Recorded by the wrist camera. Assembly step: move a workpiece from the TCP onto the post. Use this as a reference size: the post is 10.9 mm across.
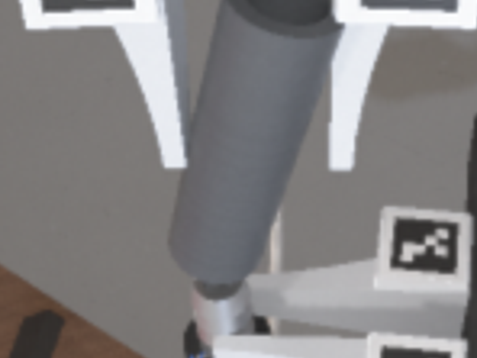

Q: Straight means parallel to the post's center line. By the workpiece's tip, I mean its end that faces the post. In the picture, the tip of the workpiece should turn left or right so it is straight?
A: right
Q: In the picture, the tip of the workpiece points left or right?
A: left
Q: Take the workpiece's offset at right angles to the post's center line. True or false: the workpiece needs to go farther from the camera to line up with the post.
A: False
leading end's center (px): (215, 245)
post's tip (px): (218, 280)
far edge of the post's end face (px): (215, 261)
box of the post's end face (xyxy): [194, 260, 242, 300]
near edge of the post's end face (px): (221, 300)
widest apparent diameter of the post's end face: 49 px
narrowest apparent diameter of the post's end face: 40 px
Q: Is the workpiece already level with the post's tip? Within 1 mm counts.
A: no
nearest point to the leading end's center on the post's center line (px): (214, 253)
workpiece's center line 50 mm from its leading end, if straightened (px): (183, 9)
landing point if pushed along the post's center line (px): (219, 272)
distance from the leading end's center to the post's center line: 2 mm
